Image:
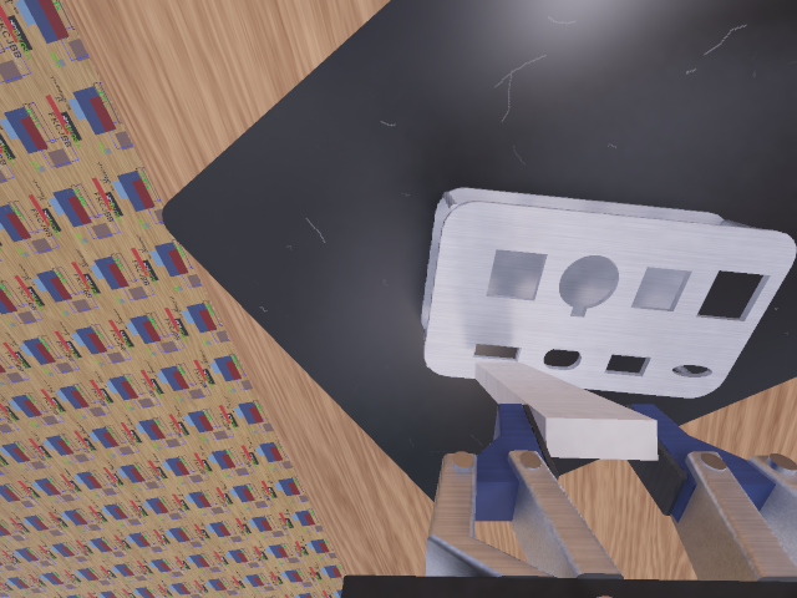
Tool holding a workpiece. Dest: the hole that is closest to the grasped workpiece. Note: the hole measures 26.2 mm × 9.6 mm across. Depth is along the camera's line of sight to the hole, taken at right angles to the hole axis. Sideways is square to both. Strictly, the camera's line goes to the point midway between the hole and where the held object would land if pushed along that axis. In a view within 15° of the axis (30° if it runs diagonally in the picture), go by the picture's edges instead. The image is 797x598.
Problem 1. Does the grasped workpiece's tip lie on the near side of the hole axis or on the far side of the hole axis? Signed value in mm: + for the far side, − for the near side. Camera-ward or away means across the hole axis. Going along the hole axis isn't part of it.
+1.0
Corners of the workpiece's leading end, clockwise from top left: (474, 361), (520, 362), (520, 378), (474, 378)
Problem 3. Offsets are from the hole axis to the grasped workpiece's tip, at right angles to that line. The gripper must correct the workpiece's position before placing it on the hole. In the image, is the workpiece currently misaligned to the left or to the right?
To the left
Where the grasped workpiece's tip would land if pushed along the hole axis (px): (492, 356)
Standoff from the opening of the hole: 14.1 mm
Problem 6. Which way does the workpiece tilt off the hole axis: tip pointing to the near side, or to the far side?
Far side
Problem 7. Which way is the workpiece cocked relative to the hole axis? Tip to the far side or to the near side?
Far side
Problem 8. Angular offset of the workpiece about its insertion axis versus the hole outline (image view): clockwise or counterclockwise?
counterclockwise
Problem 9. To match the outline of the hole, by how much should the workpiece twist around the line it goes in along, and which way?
Clockwise, 6°.
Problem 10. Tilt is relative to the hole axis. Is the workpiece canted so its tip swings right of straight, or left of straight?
Left
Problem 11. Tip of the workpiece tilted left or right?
Left
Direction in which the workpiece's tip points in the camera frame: [0.07, 0.06, 1.00]
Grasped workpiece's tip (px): (497, 370)
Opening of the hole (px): (496, 353)
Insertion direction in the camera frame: [0.02, -0.42, 0.91]
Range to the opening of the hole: 23.0 cm
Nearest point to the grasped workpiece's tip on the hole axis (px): (502, 367)
